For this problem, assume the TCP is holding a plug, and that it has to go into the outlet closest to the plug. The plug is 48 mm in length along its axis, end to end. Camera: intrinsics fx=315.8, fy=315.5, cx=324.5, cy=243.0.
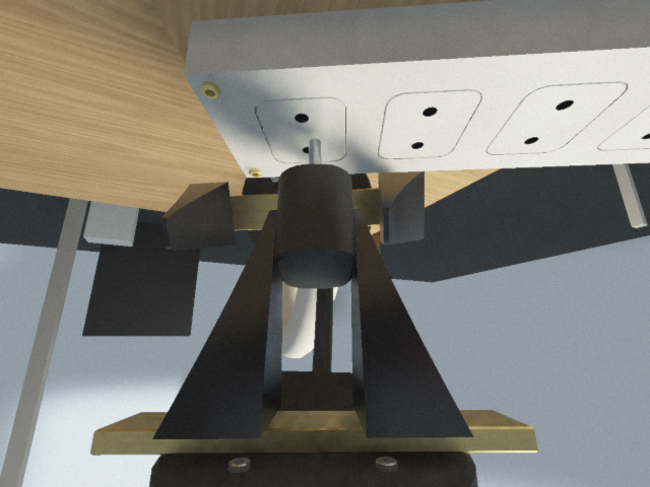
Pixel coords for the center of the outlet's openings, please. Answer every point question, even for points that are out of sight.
[305, 135]

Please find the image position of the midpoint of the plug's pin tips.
[315, 158]

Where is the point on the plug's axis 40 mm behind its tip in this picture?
[316, 253]

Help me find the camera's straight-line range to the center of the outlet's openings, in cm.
12.3 cm

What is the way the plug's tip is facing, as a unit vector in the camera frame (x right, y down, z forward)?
[-0.01, -0.91, 0.41]

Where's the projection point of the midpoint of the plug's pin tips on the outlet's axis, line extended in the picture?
[305, 145]

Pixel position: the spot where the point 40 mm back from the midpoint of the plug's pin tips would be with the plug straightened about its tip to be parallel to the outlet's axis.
[315, 257]

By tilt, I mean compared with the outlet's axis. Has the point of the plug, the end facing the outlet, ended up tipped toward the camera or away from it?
Away from it

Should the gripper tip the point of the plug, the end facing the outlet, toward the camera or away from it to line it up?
Toward the camera

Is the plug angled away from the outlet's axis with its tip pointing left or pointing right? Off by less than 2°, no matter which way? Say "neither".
neither

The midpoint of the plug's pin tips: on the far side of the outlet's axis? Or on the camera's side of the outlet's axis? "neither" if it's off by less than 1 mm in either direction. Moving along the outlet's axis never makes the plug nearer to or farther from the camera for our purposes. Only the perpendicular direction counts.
far side

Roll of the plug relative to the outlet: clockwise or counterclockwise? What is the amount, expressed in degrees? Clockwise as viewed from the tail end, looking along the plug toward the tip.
clockwise, 4°

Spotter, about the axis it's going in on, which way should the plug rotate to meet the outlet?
Counterclockwise

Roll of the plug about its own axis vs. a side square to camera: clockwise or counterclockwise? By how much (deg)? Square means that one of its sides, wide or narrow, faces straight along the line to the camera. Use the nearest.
counterclockwise, 1°
